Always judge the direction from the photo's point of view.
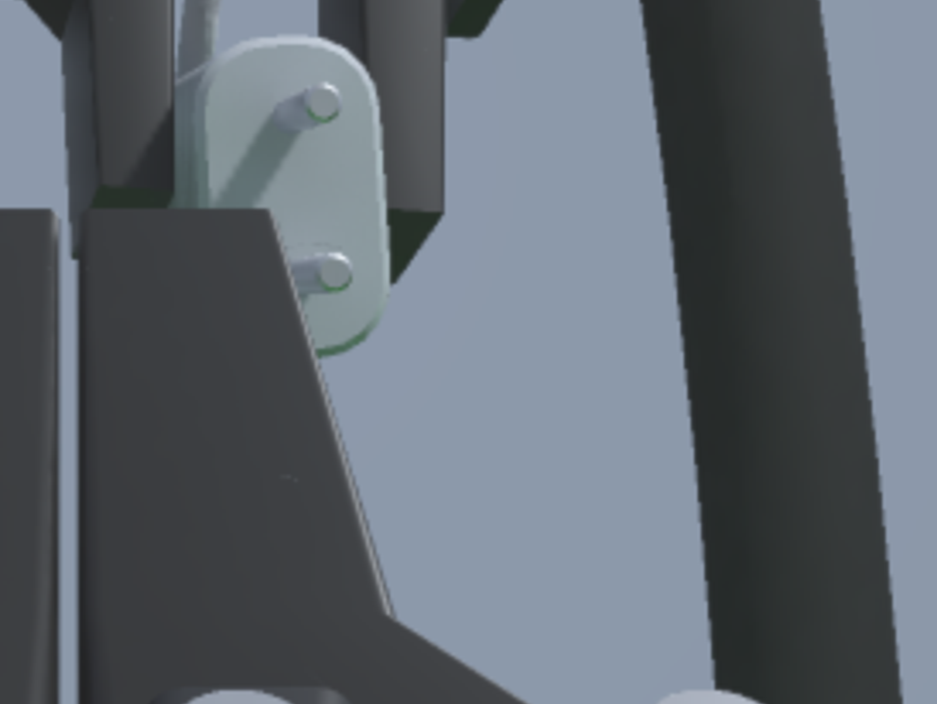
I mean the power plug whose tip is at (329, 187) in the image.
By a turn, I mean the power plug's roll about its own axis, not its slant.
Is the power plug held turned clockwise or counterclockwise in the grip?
counterclockwise
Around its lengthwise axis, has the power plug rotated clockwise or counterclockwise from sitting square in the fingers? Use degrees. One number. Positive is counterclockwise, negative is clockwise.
7
